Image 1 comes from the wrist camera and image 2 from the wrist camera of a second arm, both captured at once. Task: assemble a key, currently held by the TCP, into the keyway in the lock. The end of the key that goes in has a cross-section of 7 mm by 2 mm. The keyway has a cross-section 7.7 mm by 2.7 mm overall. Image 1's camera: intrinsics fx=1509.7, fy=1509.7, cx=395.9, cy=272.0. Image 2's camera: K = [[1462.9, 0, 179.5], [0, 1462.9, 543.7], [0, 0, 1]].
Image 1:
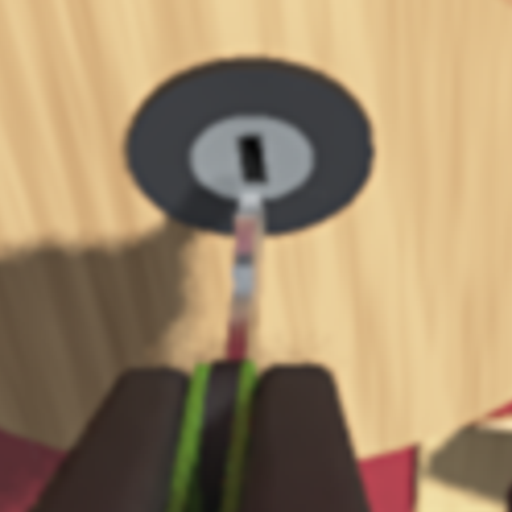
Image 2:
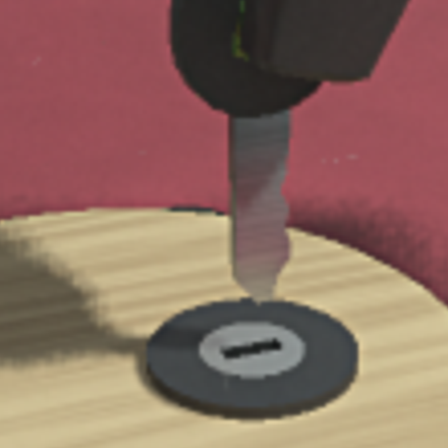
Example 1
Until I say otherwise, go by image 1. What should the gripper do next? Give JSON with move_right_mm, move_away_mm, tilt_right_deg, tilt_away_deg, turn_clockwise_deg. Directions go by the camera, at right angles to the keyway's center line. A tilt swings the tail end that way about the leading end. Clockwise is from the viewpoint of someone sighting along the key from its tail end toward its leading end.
{"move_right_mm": 0.0, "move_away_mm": 1.2, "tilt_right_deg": 3, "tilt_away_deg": 0, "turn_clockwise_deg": 1}
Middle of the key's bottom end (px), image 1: (252, 200)
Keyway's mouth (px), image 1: (252, 159)
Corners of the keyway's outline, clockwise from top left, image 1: (235, 135), (261, 133), (268, 182), (243, 184)
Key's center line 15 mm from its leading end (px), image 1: (244, 314)
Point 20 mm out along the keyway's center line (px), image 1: (253, 306)
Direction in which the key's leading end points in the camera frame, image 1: [-0.01, -0.78, 0.62]
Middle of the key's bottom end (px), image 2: (261, 298)
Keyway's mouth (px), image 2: (252, 349)
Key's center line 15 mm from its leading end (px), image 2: (260, 179)
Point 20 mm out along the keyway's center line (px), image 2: (253, 199)
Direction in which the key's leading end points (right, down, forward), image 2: [0.04, 0.82, 0.57]
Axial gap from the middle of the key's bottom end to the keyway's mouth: 6.9 mm
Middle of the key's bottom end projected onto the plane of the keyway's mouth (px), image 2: (261, 347)
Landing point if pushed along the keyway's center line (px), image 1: (251, 151)
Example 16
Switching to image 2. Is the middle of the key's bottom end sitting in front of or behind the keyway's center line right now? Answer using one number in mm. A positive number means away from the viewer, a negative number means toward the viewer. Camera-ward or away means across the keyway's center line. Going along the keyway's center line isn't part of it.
0.4
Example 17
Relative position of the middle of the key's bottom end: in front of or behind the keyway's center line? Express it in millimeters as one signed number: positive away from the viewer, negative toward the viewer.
0.4
